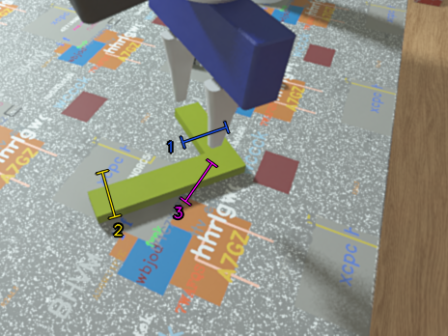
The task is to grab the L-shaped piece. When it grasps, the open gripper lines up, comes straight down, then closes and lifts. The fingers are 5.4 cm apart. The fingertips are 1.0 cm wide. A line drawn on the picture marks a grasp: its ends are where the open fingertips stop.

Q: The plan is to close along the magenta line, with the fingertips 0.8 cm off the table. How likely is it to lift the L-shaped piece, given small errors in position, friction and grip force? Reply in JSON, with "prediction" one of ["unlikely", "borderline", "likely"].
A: {"prediction": "unlikely"}
